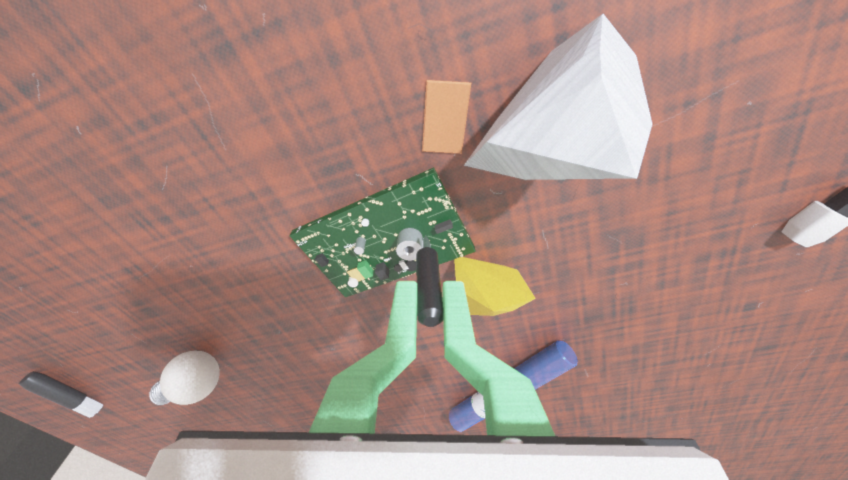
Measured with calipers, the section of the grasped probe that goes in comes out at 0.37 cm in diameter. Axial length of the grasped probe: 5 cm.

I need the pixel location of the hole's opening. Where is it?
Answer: [409, 250]
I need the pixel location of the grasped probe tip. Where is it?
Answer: [425, 235]
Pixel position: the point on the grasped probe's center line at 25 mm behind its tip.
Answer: [427, 272]
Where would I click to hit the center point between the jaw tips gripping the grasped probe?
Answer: [429, 290]
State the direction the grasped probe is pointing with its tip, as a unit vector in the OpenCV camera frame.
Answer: [-0.02, -0.58, 0.81]
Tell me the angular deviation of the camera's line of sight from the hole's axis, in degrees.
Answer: 40
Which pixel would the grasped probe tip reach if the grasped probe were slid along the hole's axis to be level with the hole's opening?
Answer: [425, 233]
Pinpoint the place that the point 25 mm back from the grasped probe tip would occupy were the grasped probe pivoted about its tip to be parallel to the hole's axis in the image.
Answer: [425, 273]
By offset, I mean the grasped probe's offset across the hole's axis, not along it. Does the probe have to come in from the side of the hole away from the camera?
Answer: No
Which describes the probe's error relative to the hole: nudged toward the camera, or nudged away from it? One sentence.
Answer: It's nudged toward the camera.
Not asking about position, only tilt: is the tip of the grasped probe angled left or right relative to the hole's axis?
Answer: Left
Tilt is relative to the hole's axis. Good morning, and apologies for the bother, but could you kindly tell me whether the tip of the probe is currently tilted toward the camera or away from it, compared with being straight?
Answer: Away
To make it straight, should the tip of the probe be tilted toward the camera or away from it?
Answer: The tip should be tilted 2° toward the camera.
